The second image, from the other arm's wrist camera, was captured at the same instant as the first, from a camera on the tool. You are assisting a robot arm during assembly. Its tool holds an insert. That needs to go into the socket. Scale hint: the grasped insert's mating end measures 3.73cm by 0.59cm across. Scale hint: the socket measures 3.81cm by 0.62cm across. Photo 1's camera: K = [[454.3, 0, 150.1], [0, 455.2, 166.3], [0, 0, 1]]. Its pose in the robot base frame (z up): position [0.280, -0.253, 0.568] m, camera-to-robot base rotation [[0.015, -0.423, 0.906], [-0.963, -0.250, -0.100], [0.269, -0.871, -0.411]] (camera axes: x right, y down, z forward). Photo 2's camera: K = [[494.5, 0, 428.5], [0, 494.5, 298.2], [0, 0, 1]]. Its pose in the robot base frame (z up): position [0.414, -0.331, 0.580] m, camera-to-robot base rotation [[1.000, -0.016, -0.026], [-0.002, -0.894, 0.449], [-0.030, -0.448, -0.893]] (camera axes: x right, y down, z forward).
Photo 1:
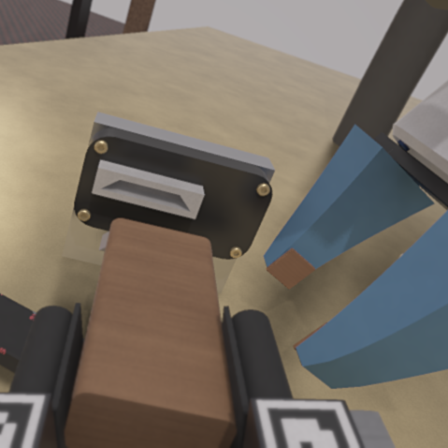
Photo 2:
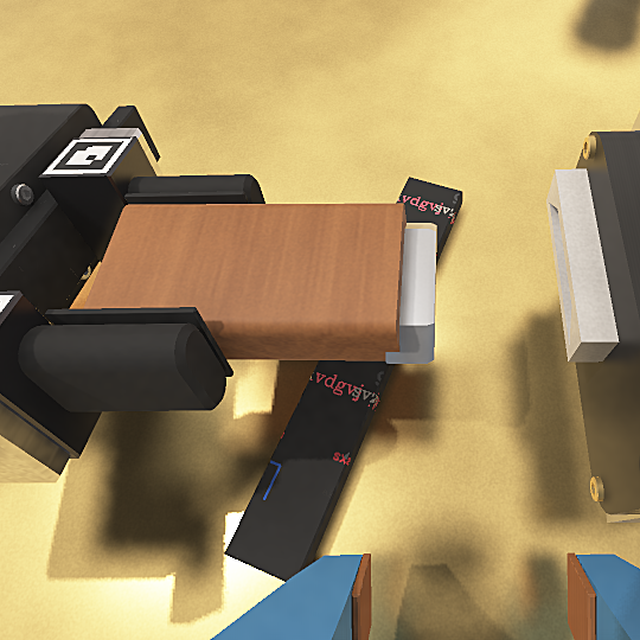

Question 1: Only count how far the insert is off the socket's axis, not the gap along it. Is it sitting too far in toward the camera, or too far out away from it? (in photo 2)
Too far in toward the camera
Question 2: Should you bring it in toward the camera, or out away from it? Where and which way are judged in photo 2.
Out away from it
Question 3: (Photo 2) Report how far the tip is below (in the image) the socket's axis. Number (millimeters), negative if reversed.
3.9
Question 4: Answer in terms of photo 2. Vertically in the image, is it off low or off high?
Low
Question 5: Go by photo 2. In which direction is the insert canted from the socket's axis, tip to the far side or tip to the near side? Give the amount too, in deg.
0.9 degrees to the near side
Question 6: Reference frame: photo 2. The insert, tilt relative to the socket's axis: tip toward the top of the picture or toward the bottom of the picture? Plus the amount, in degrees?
1.1 degrees down
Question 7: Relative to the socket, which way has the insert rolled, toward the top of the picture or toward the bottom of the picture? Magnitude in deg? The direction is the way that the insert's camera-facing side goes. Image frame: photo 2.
1.9 degrees up
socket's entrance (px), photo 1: (147, 194)
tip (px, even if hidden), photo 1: (157, 237)
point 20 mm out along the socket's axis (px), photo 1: (146, 220)
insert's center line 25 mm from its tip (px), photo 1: (155, 285)
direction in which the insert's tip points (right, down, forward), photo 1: [0.04, -0.42, 0.91]
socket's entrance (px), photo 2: (561, 261)
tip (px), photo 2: (435, 281)
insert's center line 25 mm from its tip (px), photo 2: (325, 281)
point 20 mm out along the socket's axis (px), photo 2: (473, 263)
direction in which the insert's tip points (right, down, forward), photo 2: [1.00, 0.00, -0.04]
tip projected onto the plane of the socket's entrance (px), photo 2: (563, 279)
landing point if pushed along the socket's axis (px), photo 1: (157, 197)
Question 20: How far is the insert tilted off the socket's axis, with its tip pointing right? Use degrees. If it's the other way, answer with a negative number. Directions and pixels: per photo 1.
1.4
